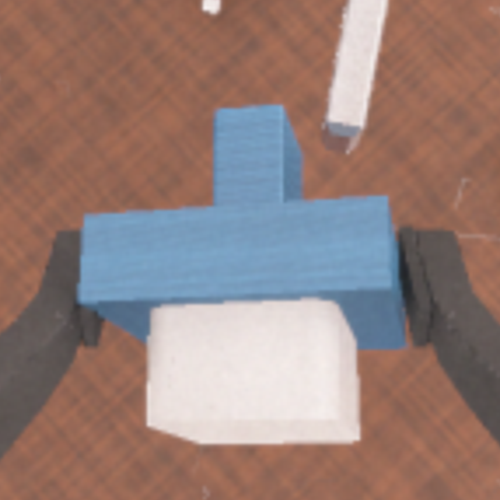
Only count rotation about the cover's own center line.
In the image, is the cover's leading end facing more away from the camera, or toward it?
Away

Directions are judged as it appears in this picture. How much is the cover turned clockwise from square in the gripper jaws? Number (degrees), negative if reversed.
-11

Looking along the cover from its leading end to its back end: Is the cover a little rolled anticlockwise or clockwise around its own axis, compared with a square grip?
Clockwise

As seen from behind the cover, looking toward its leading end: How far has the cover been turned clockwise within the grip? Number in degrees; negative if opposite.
-11
